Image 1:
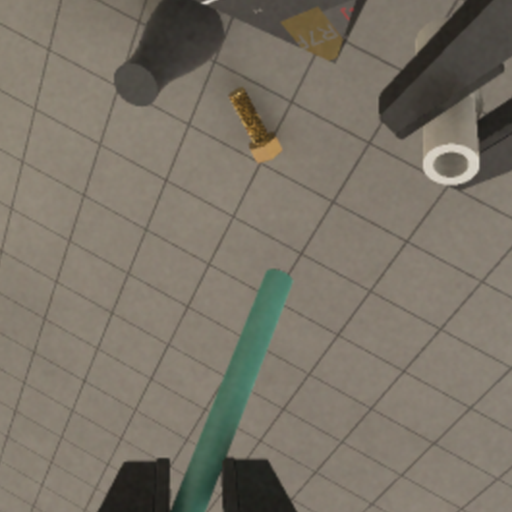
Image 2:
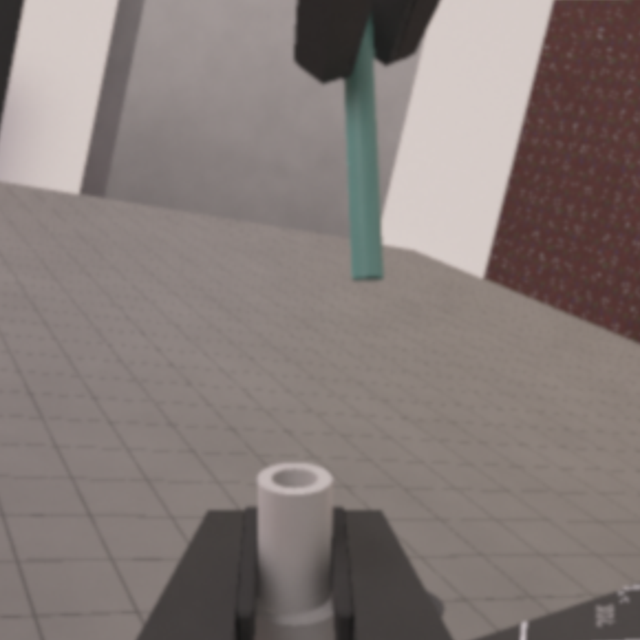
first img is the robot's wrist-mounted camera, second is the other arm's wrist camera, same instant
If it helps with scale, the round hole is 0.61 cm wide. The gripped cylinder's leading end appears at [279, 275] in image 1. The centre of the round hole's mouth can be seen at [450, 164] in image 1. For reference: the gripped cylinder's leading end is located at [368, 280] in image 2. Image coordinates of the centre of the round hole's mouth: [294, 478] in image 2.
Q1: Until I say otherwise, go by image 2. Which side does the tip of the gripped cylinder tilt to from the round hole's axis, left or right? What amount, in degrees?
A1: Right, 3°

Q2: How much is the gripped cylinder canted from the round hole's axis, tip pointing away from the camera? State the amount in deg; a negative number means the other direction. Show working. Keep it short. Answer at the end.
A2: If it were straight, the gripped cylinder would be seen about 78° from end-on
It's seen about 97° from end-on
Its tail end leans 97 - 78 = 19° away from the camera, so its tip points toward the camera
Final answer: -19

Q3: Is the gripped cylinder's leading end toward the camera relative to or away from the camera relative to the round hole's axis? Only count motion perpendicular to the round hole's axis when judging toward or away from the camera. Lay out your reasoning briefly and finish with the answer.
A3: Image 2: tip at [368, 280], round hole at [294, 478]
Image 1: tip at [279, 275], round hole at [450, 164]
Let g be the gap along the axis, d the offset away from image 2's camera, and s the offset to the right in image 2
s ≈ 10.1 mm
In image 2 it looks 29.6 mm out along the axis: 0.91 g + 0.41 d - 0.02 s = 29.6
In image 1 it looks -29.3 mm across the axis (right is positive): -0.85 d - 0.53 s = -29.3
Solving: g = 20.1 mm, d = 28.2 mm
Final answer: Away

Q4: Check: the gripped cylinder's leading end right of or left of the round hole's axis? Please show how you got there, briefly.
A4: Tip at [368, 280], round hole at [294, 478]
Gap along the axis ≈ 20.0 mm
Pushed straight in, it lands at [366, 404]
Its miss has a component of 70.5 px right
Scale that way ≈ 6.97 px/mm
Offset = 70.5 / 6.97 = 10.1 mm
Final answer: Right
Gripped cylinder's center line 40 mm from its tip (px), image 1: [192, 500]
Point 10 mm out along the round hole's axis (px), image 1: [452, 204]
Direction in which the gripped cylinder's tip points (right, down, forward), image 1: [0.38, -0.81, 0.46]
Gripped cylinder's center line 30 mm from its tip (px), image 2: [359, 94]
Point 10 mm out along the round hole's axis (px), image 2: [294, 404]
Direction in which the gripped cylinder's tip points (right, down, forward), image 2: [0.03, 0.98, -0.18]
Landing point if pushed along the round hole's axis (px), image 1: [292, 196]

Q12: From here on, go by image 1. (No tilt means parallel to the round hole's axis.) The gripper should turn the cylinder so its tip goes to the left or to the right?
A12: So the tip goes to the left.
